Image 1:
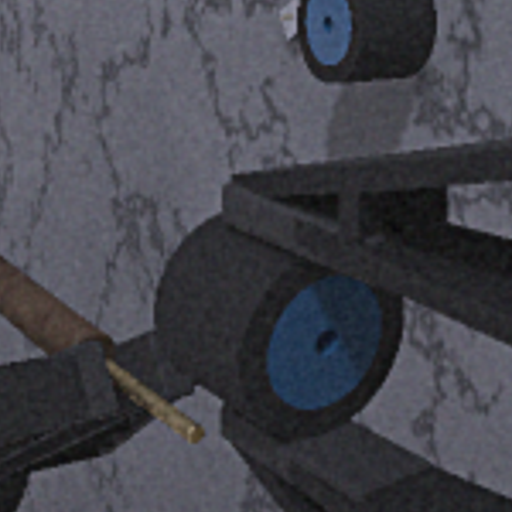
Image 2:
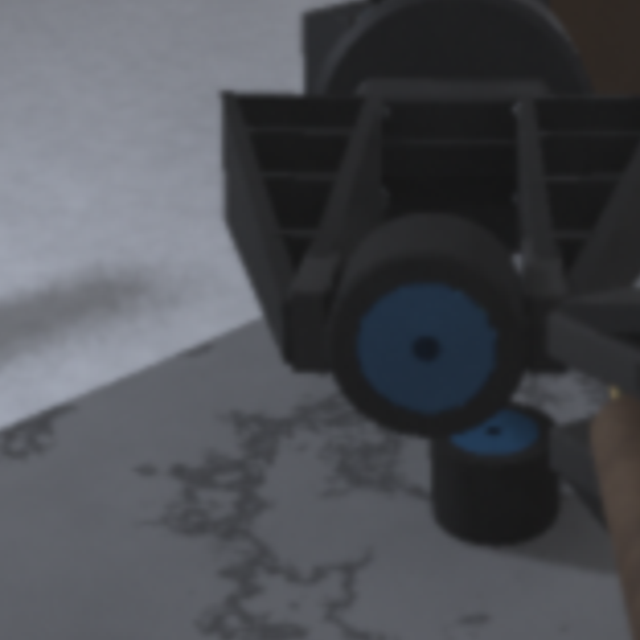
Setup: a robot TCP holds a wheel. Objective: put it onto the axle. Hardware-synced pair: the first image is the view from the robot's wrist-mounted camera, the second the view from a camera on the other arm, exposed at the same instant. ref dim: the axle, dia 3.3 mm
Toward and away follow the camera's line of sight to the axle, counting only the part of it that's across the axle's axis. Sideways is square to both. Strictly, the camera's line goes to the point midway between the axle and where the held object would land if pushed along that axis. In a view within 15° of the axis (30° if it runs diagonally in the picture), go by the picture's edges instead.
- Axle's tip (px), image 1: [196, 435]
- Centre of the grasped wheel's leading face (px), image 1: [233, 295]
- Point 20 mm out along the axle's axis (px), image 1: [275, 489]
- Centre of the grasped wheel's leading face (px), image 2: [426, 349]
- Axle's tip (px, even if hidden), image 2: [607, 328]
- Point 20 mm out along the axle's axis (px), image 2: [594, 284]
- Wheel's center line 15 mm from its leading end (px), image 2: [431, 314]
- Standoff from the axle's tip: 0.3 cm
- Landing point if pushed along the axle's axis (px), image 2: [425, 358]
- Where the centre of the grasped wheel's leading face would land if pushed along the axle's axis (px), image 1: [219, 288]
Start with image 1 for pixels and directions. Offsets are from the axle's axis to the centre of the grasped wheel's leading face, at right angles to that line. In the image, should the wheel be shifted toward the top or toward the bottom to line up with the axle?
Toward the bottom
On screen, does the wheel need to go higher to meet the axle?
No
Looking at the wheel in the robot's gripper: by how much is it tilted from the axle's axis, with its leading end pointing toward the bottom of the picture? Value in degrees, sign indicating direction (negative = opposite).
0
